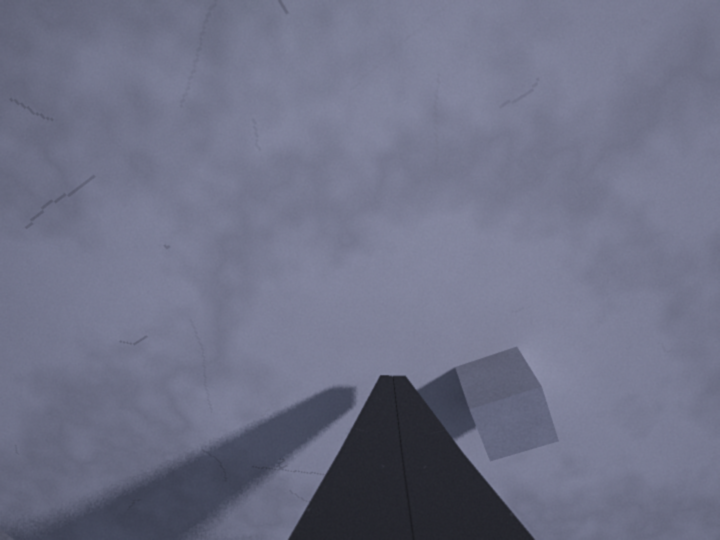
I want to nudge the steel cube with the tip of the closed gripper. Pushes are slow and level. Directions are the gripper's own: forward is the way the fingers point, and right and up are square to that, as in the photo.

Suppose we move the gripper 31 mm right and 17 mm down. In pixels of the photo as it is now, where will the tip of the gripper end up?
(487, 431)

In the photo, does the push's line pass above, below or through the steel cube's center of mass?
Below it

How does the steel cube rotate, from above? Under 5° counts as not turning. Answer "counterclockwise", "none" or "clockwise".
counterclockwise
